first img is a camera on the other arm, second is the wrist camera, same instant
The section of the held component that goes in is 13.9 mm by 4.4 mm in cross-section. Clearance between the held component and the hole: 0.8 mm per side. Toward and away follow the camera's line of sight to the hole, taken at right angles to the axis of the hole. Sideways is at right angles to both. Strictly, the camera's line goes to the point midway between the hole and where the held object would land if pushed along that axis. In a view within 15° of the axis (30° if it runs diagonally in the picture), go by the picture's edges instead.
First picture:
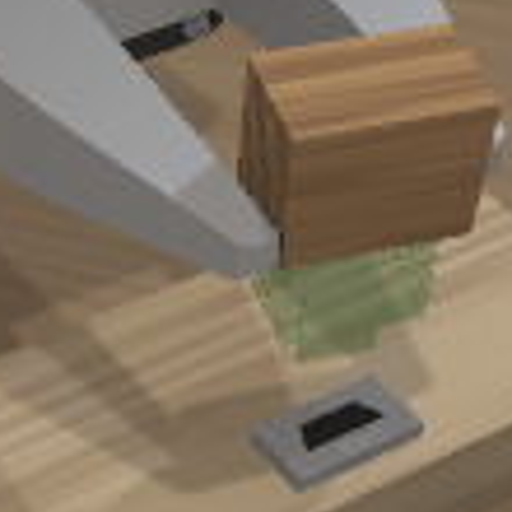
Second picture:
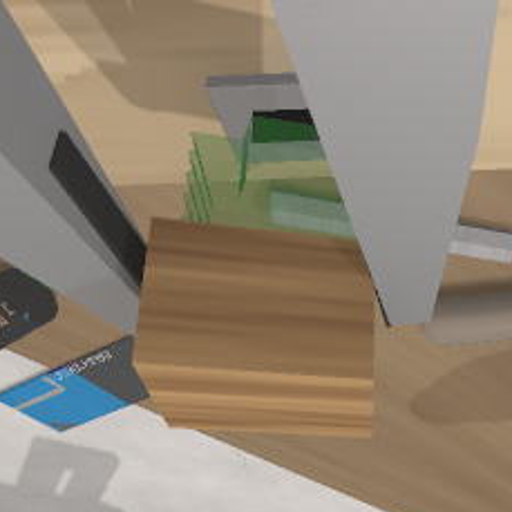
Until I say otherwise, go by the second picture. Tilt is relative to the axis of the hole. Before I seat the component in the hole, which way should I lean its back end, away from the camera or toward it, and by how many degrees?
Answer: Toward the camera, by 6.5 degrees.
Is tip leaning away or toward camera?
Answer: toward
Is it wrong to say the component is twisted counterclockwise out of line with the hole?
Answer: Yes
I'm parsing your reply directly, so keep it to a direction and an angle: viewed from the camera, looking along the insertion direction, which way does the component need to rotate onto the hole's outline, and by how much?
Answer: counterclockwise 13.9°
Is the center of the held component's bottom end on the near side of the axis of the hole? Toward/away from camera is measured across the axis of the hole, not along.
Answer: yes
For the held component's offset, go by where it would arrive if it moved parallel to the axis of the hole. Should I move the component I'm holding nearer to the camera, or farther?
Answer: I should move it farther.
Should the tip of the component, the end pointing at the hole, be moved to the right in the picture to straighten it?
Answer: Yes
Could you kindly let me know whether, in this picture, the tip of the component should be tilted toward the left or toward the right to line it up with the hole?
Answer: The tip should be tilted toward the right.
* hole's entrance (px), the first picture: (337, 423)
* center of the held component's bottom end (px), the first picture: (330, 347)
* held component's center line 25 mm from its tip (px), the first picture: (349, 234)
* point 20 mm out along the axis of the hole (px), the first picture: (341, 330)
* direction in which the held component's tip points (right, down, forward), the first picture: [-0.06, 0.57, 0.82]
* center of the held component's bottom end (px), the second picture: (284, 131)
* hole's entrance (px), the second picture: (288, 125)
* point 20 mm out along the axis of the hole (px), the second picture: (277, 198)
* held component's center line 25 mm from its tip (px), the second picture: (276, 248)
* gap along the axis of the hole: 10.9 mm
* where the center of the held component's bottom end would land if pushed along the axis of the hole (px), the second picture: (290, 92)
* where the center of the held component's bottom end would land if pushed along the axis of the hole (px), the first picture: (328, 397)
